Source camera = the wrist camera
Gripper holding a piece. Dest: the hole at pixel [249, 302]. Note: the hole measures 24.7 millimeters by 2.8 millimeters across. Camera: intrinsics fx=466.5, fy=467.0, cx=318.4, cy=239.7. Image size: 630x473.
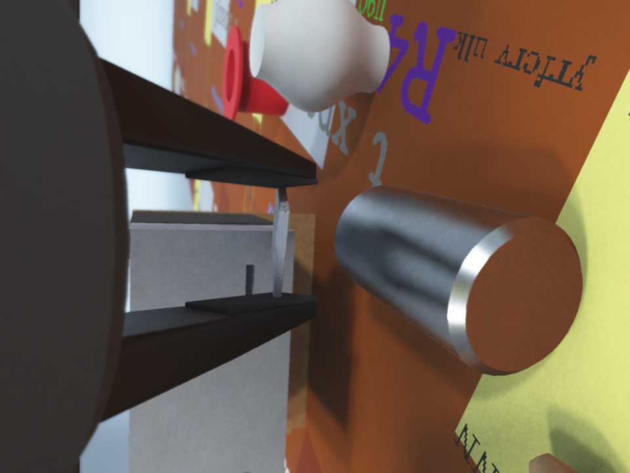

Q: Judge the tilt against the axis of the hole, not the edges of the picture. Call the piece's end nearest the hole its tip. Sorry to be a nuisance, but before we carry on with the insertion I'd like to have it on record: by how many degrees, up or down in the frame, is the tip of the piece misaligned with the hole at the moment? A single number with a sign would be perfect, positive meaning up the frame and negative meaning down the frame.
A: +15°
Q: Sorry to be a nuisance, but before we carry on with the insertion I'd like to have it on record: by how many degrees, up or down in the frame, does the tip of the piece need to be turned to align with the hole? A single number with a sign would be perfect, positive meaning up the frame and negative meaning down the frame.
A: -15°
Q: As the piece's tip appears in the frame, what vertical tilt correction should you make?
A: Tip tilted down
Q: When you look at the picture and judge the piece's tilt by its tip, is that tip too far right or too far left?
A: The tip is too far right.
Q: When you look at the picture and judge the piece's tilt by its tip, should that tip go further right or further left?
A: The tip should go further left.
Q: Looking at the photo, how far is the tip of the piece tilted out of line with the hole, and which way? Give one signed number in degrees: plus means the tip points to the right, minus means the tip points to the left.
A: 14°
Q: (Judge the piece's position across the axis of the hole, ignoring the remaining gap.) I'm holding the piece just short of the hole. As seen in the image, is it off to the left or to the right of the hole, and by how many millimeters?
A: To the right, 8.4 mm
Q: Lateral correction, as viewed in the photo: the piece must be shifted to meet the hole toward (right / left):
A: Left
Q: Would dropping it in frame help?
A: Yes
